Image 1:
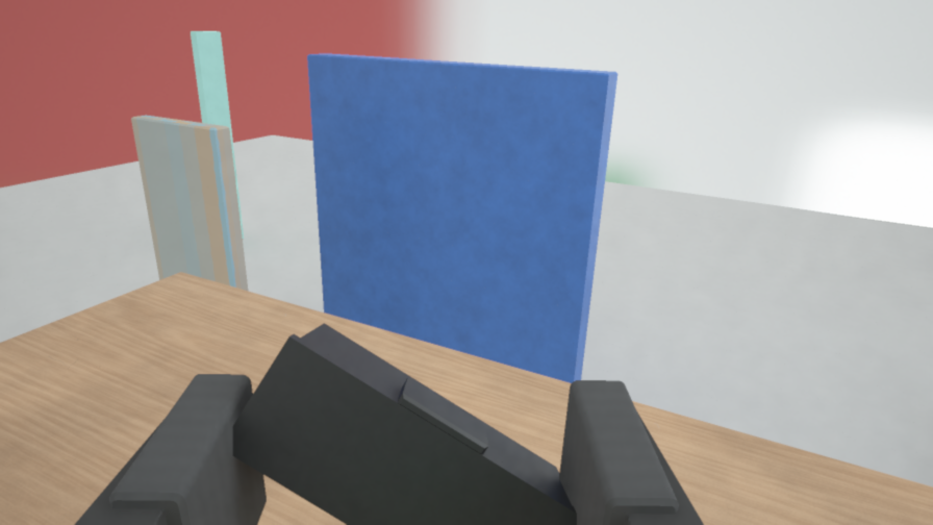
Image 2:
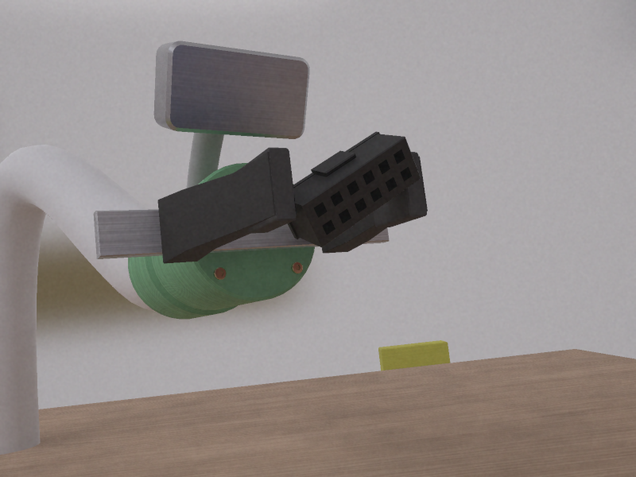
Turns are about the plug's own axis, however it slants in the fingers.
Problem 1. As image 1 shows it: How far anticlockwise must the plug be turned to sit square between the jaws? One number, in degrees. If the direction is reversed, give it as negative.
30.9
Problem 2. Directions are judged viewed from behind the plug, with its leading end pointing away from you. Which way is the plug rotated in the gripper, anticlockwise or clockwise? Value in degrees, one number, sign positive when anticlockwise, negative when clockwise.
-30.9
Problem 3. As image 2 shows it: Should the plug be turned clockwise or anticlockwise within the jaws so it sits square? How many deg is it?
Clockwise, 30.9°
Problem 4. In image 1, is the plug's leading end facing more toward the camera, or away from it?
Away
